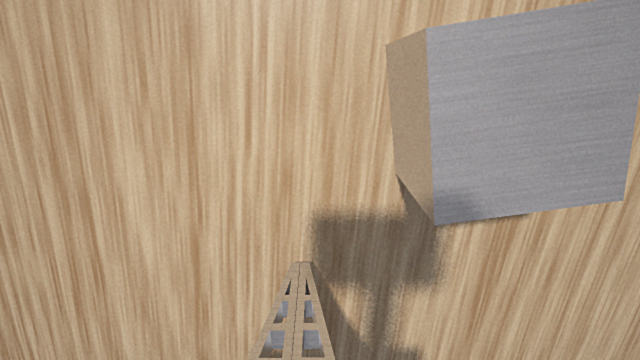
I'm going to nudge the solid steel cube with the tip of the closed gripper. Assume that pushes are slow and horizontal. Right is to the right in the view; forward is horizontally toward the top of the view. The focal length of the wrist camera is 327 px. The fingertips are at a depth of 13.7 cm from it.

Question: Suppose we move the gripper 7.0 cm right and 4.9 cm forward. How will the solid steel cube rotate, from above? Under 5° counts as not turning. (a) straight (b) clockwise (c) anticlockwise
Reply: c
